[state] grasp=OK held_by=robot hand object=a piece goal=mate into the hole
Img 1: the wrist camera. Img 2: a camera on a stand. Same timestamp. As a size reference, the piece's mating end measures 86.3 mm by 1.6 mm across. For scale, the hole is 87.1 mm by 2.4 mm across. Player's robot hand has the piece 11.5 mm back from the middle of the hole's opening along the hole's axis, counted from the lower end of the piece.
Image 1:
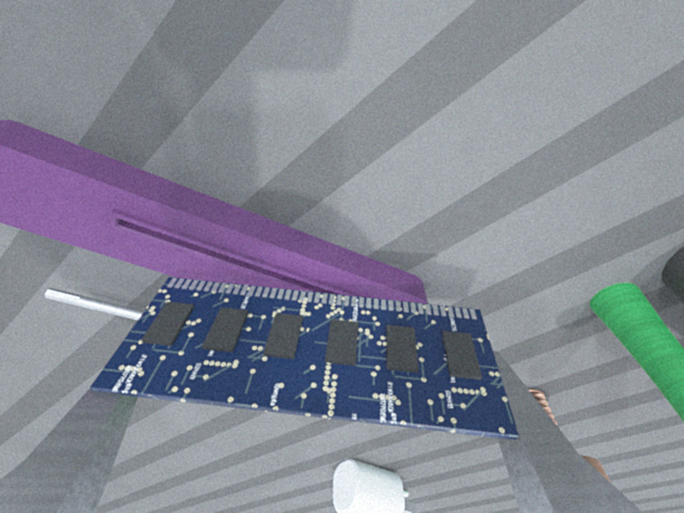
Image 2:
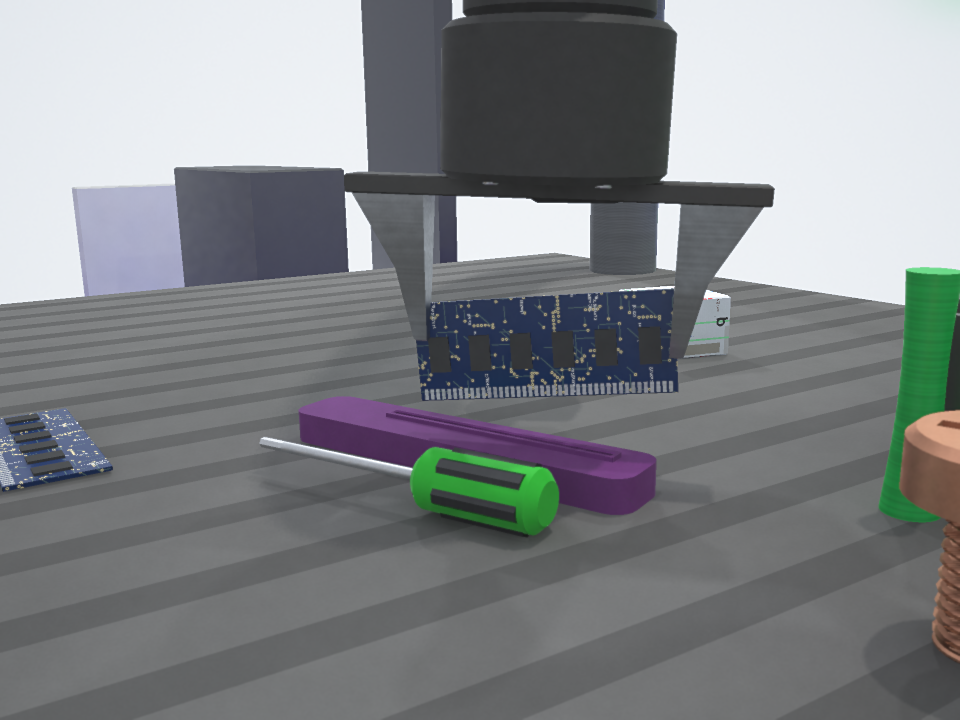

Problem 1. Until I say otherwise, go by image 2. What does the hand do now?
Tilt the piece's back end 4 degrees right and 2 degrees toward the camera, pivoting on its leading end. Twist it 23 degrees clockwise, as seen from its back end. Shift the piece 17.4 mm left and 1.6 mm toward the camera. Then guide it straight in.
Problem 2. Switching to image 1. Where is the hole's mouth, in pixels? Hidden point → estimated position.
(269, 274)
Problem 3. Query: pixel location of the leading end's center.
(322, 294)
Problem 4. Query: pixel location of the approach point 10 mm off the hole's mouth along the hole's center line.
(263, 298)
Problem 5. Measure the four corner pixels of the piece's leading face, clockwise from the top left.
(176, 277), (472, 307), (470, 311), (177, 281)
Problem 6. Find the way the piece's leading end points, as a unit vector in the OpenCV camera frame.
[0.08, -0.62, 0.78]
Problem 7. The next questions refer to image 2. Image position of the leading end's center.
(546, 396)
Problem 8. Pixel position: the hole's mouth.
(494, 430)
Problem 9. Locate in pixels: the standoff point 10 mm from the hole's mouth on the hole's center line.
(494, 402)
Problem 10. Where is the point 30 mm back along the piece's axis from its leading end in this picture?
(540, 307)
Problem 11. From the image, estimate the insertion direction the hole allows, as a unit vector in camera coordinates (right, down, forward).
[0.02, 0.97, 0.24]
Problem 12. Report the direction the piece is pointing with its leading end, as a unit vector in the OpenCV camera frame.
[0.09, 0.98, 0.19]
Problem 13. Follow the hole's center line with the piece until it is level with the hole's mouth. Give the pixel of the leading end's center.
(546, 429)
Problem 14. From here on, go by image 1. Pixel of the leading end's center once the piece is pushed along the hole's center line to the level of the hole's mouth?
(324, 266)
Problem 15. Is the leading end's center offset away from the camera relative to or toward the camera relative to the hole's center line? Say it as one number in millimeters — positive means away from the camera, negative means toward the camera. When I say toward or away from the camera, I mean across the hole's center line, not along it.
-6.8
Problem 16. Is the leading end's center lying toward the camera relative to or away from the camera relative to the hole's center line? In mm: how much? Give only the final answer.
toward, 6.8 mm
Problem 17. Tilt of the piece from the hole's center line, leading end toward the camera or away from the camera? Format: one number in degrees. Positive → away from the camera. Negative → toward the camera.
1
